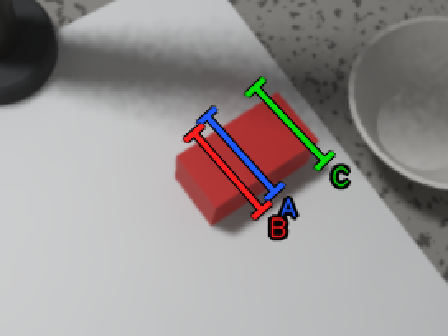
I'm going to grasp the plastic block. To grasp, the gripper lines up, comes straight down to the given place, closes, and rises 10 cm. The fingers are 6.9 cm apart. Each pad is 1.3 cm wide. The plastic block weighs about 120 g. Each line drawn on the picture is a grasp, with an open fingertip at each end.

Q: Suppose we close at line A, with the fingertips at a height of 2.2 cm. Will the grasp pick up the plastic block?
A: Yes.
